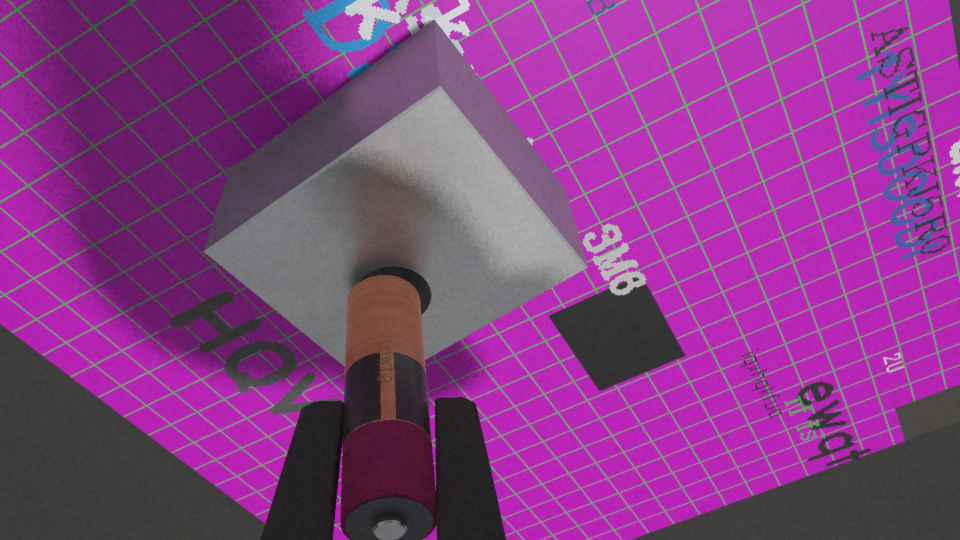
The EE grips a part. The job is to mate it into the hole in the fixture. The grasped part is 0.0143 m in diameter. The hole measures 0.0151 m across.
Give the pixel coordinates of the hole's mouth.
[393, 296]
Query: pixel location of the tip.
[383, 302]
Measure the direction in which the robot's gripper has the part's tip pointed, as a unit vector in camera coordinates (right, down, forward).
[-0.11, -0.62, 0.78]
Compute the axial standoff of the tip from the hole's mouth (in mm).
3 mm
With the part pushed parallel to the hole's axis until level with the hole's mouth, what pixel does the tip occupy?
[383, 293]
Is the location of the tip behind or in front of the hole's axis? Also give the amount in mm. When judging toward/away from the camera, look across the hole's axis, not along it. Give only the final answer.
In front, 1 mm
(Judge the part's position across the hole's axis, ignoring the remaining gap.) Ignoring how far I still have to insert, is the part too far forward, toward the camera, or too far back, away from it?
It's too far forward.
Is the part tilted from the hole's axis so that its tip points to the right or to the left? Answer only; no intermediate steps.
Left
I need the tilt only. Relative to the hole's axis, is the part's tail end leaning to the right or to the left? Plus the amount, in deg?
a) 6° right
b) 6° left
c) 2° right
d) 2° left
c
